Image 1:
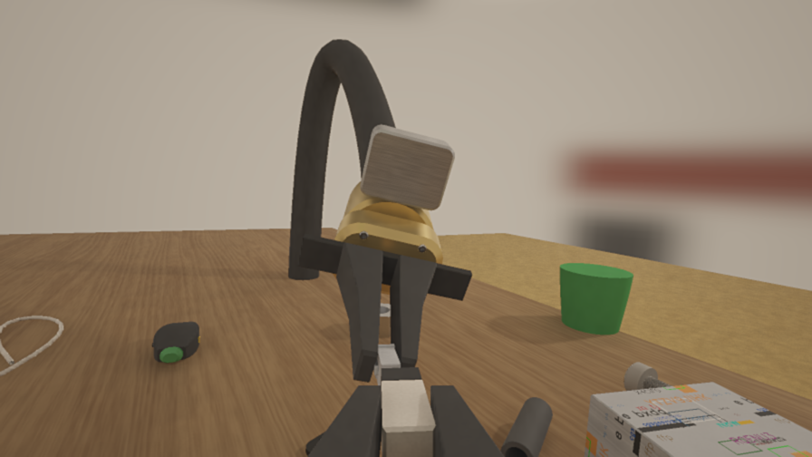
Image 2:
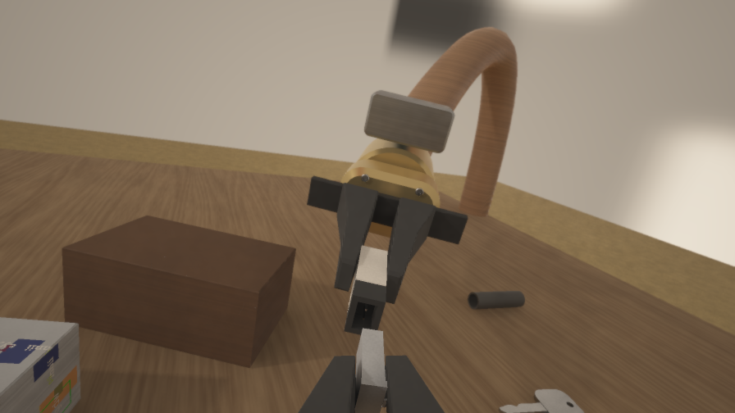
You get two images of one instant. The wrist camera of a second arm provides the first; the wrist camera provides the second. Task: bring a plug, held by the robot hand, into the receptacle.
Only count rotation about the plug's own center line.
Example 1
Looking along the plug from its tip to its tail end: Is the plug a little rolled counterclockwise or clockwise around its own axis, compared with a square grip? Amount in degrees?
Counterclockwise, 11°
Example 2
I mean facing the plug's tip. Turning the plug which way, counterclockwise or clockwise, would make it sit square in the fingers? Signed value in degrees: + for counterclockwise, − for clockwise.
-11
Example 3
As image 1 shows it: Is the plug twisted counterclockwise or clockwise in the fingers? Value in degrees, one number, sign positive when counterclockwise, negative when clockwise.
11
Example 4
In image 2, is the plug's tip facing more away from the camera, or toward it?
Away
